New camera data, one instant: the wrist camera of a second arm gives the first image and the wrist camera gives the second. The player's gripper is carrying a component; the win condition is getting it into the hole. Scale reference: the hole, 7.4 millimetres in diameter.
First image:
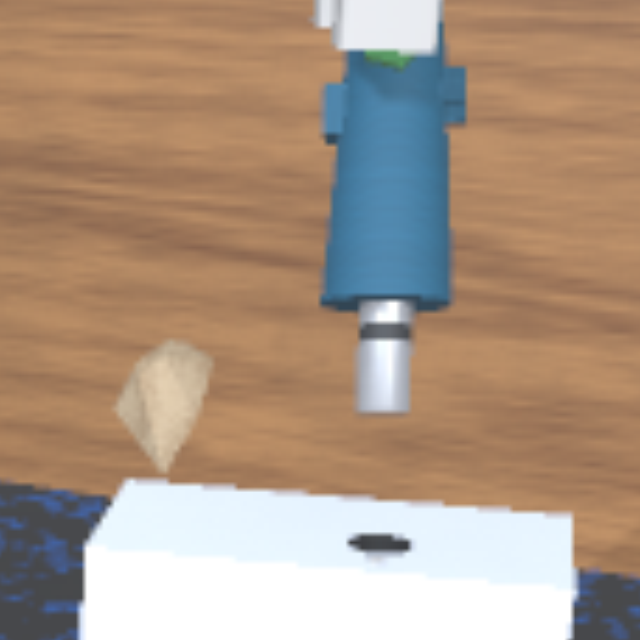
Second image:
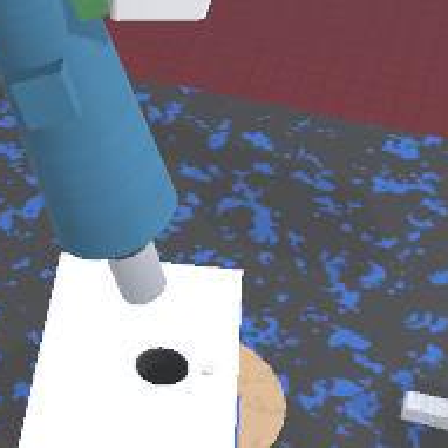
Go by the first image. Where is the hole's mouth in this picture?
(380, 544)
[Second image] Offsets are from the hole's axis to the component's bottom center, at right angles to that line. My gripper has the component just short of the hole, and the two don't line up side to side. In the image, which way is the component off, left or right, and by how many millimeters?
Left, 3.7 mm
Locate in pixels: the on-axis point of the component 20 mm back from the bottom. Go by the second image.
(98, 172)
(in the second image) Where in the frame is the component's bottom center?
(144, 288)
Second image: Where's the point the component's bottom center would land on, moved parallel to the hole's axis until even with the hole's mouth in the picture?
(136, 369)
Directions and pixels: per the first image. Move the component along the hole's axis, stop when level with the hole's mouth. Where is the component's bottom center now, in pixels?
(371, 533)
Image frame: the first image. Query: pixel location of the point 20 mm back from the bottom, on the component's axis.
(388, 247)
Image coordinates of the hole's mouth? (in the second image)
(162, 366)
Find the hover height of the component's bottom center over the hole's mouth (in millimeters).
15.6 mm
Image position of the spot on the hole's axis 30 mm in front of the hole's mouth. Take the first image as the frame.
(402, 302)
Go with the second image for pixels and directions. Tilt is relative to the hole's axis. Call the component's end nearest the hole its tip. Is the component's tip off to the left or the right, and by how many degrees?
The right, 20°
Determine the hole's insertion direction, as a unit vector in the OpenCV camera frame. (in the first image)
[-0.02, 0.91, 0.42]
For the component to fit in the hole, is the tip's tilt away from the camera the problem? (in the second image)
Yes
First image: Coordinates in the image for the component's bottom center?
(382, 412)
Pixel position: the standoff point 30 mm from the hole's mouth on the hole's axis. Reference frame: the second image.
(183, 196)
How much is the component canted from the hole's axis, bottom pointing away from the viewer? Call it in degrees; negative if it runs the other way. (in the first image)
-20
